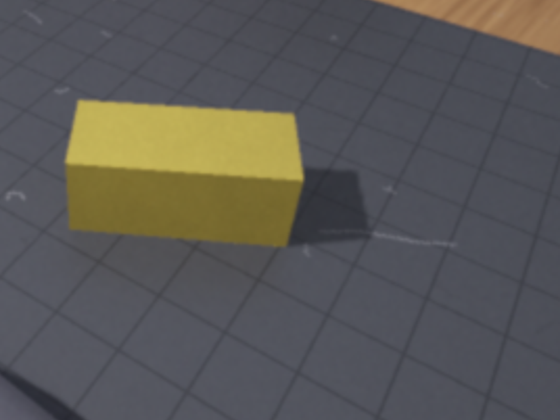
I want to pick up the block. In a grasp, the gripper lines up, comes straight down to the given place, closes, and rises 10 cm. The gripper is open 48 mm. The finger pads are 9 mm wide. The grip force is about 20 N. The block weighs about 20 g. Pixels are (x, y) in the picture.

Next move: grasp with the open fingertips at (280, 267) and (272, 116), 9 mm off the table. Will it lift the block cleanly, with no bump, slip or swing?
Yes
